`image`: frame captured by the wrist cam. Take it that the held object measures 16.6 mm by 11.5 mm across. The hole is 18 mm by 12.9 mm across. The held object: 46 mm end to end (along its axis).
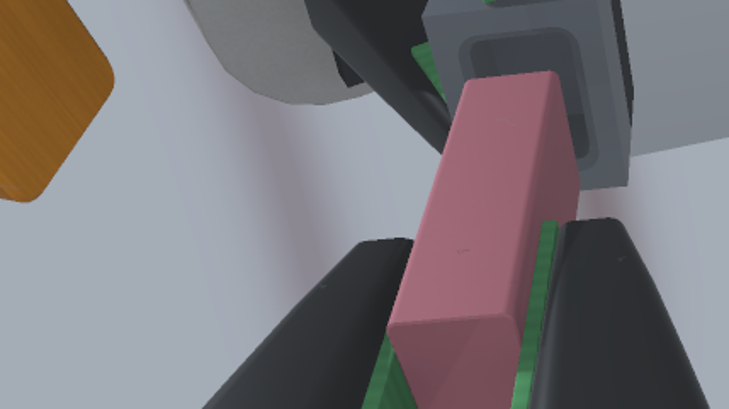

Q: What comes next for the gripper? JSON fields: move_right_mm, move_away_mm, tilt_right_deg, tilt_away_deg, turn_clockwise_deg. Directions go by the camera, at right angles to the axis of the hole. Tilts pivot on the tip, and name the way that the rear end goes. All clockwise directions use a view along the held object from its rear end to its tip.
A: {"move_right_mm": 0.0, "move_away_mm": 0.0, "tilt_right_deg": 0, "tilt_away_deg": 0, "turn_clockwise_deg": 0}
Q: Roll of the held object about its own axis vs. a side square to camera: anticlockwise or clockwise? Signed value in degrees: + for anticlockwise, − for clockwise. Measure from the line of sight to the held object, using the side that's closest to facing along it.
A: +23
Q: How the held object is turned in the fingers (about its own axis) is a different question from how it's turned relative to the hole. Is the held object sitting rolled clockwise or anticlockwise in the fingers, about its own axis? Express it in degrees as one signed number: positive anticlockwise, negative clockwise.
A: 0
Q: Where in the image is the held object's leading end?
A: [524, 135]
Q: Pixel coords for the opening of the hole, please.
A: [531, 106]
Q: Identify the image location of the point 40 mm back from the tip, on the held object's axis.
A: [479, 347]
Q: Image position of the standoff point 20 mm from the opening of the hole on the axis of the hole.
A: [513, 190]
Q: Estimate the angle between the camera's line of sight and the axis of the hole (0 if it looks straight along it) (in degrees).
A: 29°
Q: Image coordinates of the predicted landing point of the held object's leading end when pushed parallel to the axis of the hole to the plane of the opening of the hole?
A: [531, 106]
